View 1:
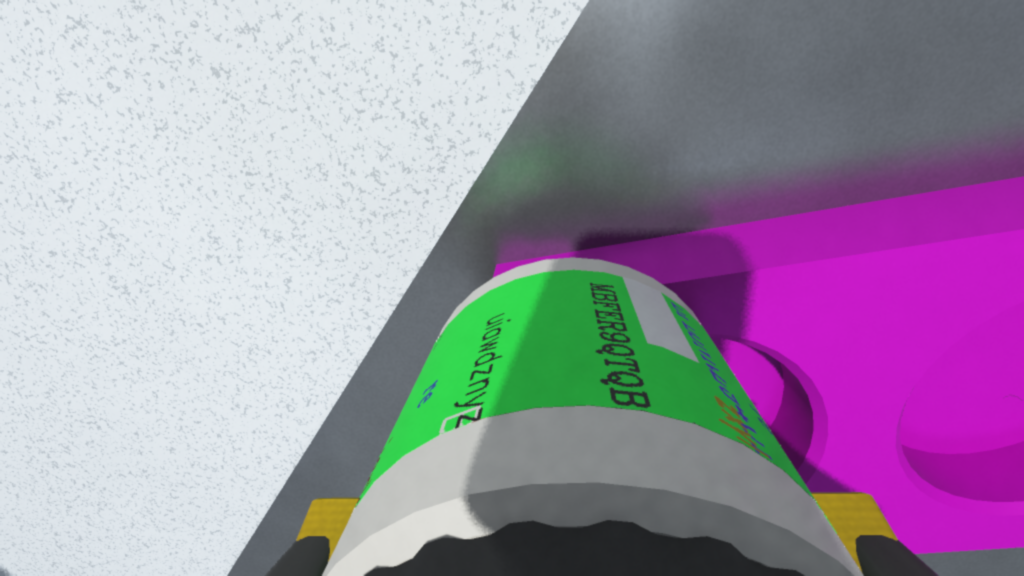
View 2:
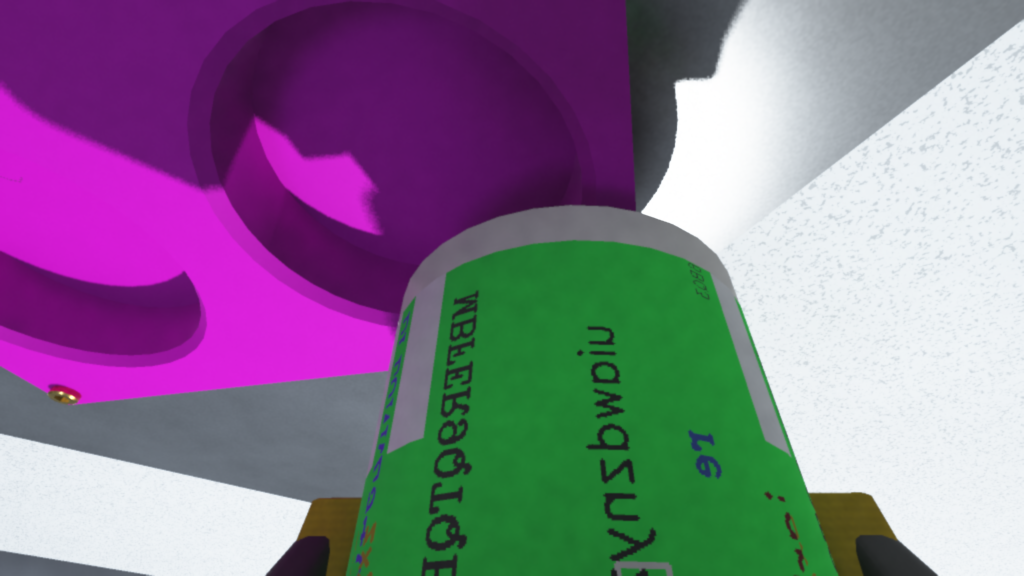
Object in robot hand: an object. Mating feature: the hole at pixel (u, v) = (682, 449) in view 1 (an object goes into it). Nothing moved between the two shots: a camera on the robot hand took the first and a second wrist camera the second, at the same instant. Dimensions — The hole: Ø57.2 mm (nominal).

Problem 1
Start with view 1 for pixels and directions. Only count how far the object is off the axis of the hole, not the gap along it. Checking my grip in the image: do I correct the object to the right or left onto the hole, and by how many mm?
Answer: Right, 20.2 mm

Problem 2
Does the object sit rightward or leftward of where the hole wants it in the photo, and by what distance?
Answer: Leftward, 20.2 mm

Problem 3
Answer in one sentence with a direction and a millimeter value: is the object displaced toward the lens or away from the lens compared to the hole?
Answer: It is displaced 26.3 mm toward the lens.

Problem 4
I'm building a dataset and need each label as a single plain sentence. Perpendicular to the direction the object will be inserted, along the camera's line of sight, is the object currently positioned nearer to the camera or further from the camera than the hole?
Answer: It is positioned nearer to the camera.

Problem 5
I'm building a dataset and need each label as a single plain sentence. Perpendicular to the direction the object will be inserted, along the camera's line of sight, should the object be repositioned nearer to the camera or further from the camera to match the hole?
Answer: It should be repositioned further from the camera.

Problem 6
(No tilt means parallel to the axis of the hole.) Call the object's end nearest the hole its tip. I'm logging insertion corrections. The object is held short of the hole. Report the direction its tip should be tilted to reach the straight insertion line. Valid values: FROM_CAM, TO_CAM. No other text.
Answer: TO_CAM

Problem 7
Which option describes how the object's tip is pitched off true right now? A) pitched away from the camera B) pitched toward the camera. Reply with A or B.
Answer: A
